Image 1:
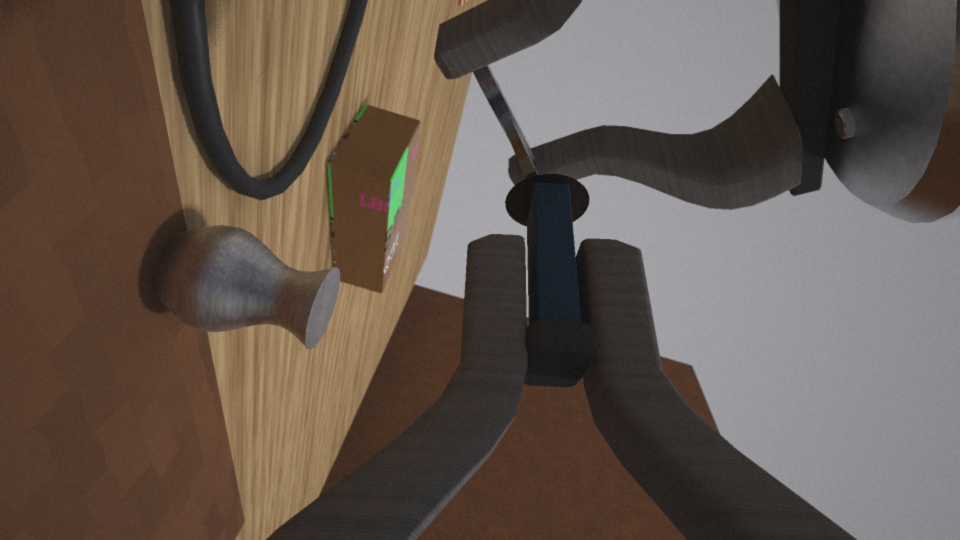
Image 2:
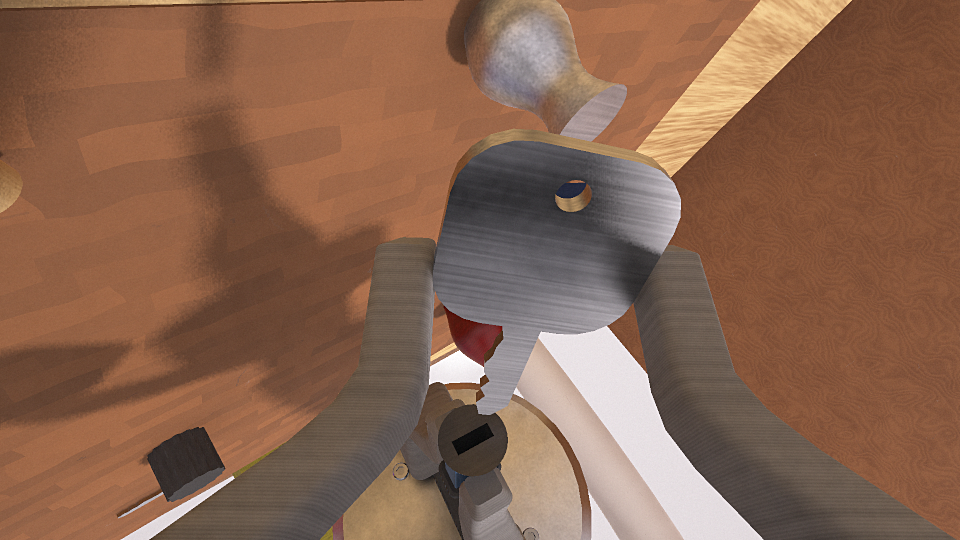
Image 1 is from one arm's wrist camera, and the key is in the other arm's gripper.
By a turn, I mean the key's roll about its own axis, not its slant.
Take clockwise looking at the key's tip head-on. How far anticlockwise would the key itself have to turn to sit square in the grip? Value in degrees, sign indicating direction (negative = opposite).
1
